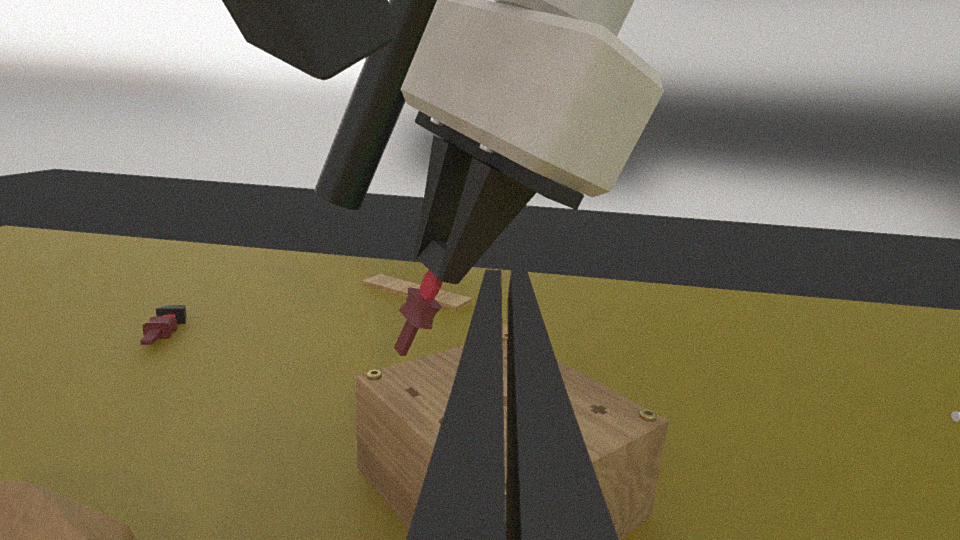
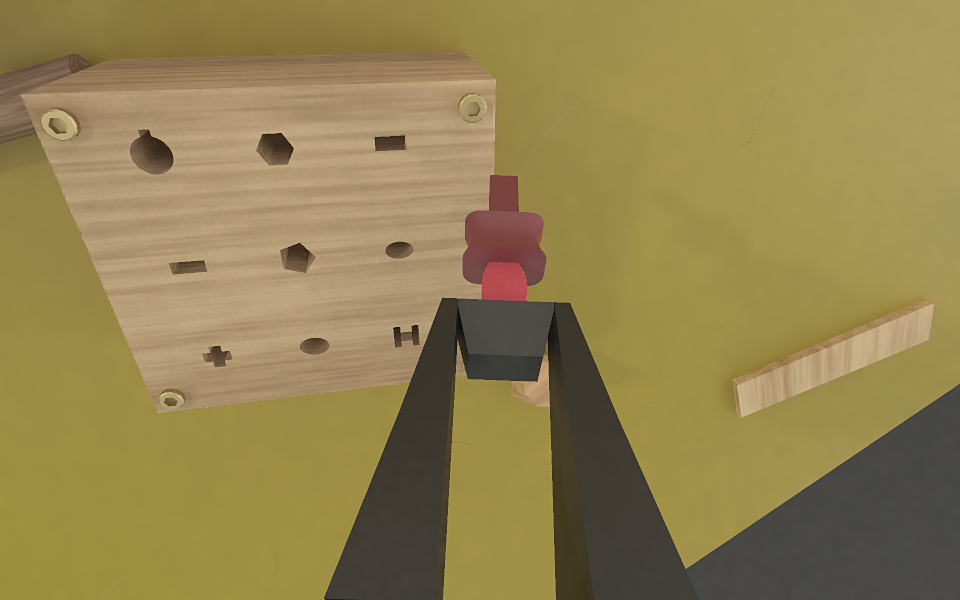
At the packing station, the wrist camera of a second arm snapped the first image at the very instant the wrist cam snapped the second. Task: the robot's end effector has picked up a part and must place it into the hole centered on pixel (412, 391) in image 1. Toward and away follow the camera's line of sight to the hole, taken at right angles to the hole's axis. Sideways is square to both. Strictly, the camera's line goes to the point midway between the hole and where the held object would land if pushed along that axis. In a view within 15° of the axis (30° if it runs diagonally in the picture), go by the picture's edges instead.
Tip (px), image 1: (399, 352)
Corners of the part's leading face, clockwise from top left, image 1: (393, 347), (398, 348), (405, 356), (400, 356)
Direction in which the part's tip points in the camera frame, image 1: [-0.43, 0.87, 0.24]
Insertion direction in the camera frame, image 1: [-0.06, 0.95, 0.30]
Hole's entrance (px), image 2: (390, 143)
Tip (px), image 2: (503, 180)
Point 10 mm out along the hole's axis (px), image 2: (392, 157)
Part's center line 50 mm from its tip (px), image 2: (504, 362)
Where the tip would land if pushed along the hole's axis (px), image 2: (499, 174)
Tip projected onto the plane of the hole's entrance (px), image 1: (399, 361)

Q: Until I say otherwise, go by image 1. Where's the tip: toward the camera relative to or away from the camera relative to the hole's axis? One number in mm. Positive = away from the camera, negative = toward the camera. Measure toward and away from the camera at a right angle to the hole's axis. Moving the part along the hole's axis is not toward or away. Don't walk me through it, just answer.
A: 25.9

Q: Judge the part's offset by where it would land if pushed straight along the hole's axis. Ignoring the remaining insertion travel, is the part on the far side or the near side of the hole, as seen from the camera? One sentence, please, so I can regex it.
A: It is on the far side.

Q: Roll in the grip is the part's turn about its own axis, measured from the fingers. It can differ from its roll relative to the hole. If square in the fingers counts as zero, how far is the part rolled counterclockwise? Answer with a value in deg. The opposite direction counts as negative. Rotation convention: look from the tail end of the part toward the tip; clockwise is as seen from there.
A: 0

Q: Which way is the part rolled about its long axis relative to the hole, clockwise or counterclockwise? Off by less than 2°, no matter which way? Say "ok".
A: ok

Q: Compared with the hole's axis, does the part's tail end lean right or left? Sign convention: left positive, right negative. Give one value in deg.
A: -22

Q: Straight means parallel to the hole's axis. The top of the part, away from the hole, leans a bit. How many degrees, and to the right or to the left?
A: 22° to the right

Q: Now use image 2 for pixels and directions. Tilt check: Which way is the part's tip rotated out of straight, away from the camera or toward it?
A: The tip is rotated 13° toward the camera.

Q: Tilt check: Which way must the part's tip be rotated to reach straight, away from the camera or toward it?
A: The tip must be rotated 13° away from the camera.

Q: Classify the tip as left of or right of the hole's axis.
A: Right

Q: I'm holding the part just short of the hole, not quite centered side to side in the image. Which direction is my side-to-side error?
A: Rightward.
